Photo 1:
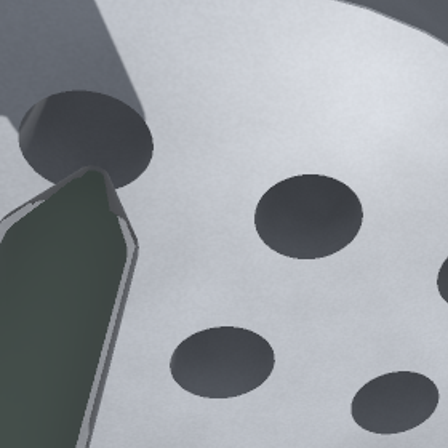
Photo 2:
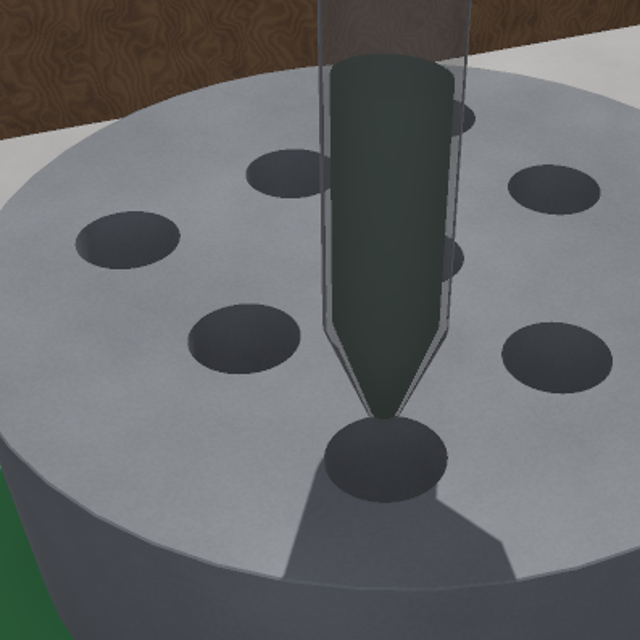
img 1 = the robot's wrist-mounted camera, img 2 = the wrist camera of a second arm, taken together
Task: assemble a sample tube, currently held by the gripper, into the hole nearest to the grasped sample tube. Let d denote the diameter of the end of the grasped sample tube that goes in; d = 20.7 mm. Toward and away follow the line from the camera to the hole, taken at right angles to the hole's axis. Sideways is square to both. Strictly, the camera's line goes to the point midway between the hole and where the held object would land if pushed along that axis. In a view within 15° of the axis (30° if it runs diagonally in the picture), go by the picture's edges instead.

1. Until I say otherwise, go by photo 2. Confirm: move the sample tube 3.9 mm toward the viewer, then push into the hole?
No. Tilt the sample tube's back end 2 degrees to the left and 6 degrees toward the viewer, pivoting on its tip. Then make that move, and push it straight in.
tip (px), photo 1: (93, 177)
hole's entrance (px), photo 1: (87, 143)
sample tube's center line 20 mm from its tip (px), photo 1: (65, 253)
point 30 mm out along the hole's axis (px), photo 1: (37, 239)
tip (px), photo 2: (383, 415)
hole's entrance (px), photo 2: (386, 457)
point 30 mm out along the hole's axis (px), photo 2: (383, 322)
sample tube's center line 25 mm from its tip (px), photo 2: (386, 290)
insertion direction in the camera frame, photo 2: [-0.05, 0.69, 0.72]
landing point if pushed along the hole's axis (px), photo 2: (384, 442)
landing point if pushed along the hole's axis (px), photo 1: (101, 158)
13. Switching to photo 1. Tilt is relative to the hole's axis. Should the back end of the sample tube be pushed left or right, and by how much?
Left, 3°
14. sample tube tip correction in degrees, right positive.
3
